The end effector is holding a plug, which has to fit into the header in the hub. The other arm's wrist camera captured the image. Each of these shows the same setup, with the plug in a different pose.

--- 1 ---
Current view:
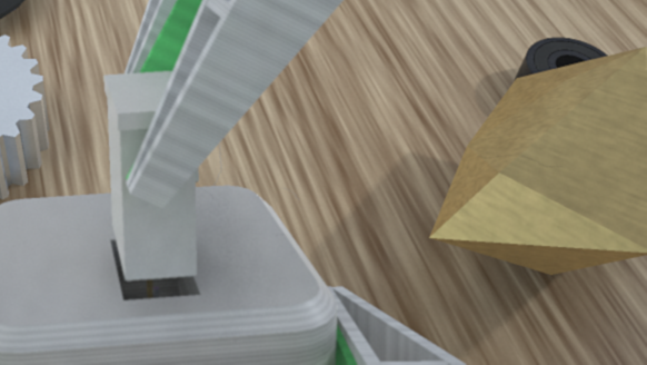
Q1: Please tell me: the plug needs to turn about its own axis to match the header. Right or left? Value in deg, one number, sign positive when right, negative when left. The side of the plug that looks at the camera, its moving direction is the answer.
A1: 0
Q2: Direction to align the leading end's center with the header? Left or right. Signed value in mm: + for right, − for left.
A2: 0.0
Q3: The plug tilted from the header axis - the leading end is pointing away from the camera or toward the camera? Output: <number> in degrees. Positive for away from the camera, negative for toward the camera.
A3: 0
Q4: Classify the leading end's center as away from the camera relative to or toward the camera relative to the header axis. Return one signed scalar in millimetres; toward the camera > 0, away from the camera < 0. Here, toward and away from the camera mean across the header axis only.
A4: 0.0
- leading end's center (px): (151, 250)

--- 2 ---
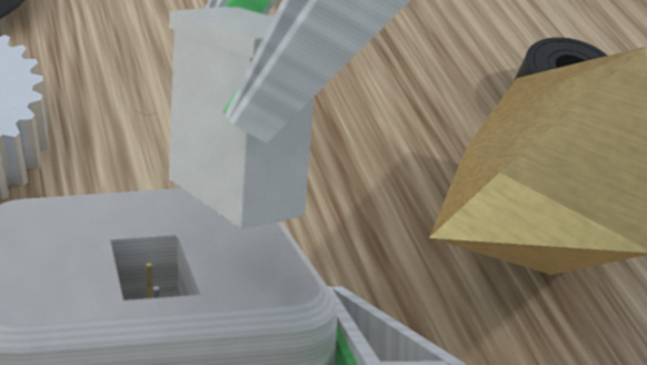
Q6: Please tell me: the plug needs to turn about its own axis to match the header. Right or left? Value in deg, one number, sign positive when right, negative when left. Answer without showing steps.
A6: -21
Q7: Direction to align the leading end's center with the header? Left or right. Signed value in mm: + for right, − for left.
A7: -9.9
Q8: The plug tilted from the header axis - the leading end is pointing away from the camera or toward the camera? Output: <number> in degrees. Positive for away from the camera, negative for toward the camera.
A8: -1
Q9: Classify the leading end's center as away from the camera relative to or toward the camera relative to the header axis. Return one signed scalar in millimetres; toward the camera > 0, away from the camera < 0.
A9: 5.2
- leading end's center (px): (233, 198)

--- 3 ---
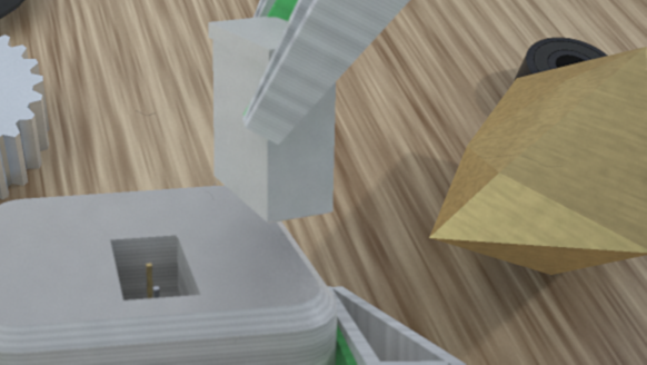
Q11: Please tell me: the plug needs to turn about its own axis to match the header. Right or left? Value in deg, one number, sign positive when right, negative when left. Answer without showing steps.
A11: -11
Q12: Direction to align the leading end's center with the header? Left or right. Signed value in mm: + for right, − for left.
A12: -14.8
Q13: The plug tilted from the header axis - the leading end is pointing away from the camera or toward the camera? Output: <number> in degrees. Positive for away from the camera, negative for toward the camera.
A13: 0
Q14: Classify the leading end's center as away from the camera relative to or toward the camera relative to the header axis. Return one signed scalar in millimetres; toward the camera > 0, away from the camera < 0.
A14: -3.1
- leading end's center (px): (269, 194)

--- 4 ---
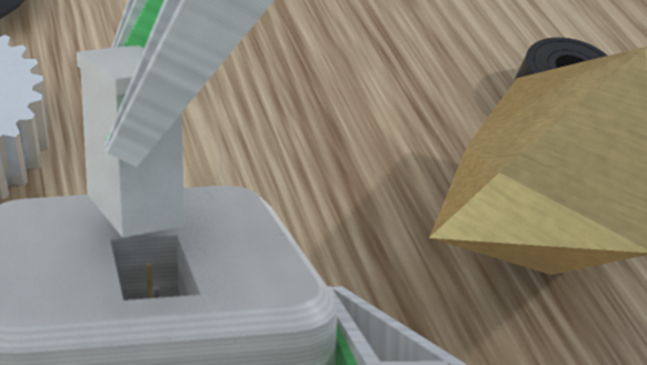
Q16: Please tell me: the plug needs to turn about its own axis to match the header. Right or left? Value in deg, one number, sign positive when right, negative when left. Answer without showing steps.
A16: -13
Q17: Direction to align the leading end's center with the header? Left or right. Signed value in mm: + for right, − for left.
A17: 2.2
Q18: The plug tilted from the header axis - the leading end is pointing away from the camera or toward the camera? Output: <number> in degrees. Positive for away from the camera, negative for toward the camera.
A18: -1
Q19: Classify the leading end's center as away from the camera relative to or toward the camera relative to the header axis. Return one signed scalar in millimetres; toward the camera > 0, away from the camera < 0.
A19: -7.8
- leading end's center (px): (133, 211)

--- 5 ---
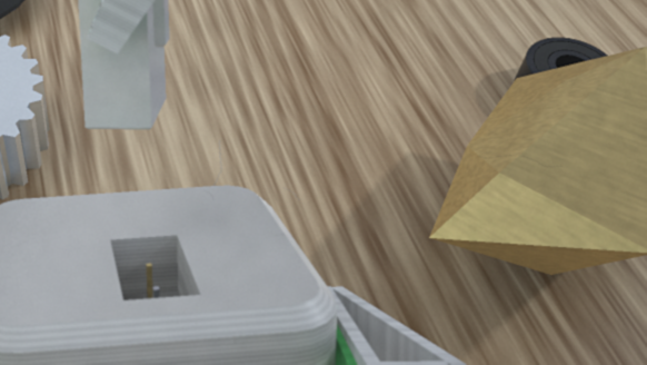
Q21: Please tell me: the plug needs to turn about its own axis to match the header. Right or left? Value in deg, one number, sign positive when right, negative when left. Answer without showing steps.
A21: 16
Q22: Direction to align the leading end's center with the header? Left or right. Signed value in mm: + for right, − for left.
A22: 2.5
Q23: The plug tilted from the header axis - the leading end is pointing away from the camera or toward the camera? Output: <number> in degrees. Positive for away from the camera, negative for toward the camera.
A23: -3
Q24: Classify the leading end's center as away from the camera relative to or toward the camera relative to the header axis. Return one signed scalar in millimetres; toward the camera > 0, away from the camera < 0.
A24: -9.8
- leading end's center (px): (128, 114)

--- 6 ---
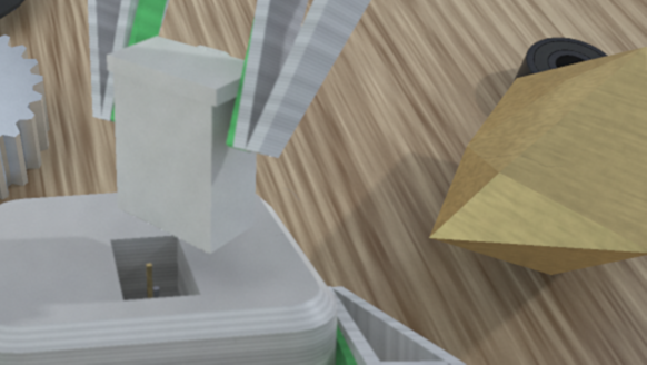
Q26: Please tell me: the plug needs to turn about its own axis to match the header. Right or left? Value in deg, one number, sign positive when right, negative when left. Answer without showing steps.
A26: -39
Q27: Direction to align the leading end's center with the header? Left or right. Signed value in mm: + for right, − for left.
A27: -4.2
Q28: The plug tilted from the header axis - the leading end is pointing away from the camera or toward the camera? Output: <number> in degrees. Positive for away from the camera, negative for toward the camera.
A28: 6
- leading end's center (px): (184, 217)

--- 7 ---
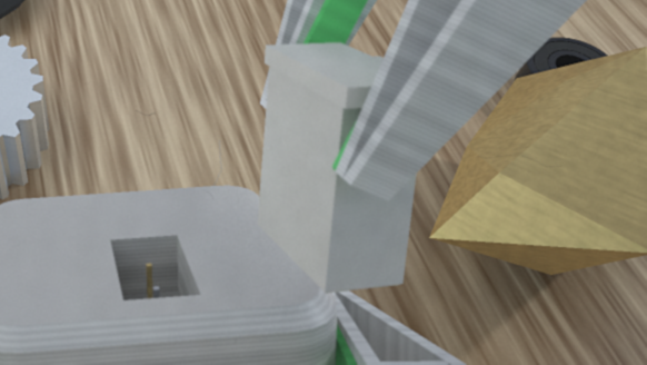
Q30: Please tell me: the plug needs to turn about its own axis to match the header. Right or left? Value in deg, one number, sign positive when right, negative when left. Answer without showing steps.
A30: -10
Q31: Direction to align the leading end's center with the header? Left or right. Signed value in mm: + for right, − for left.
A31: -19.7
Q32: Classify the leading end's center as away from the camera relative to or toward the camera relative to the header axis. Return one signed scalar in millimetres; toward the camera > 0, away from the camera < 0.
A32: 12.1
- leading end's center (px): (324, 254)

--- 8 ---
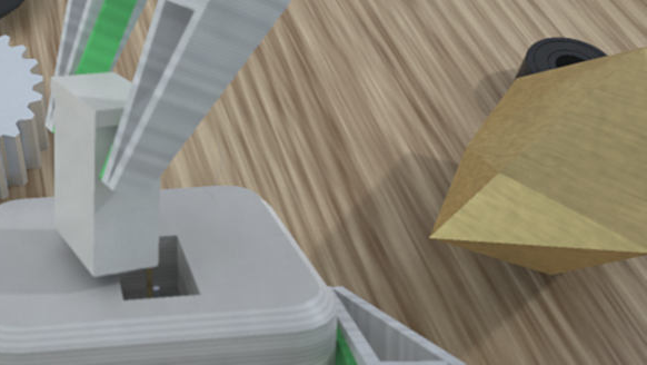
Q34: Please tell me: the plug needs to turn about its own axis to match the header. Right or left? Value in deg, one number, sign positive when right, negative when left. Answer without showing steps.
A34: -16
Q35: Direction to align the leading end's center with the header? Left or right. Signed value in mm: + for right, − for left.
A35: 6.2
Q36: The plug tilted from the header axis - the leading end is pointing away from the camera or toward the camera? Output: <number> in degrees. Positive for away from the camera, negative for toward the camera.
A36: -1
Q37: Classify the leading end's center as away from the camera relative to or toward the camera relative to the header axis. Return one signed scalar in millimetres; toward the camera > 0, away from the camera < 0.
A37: -1.9
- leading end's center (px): (103, 247)
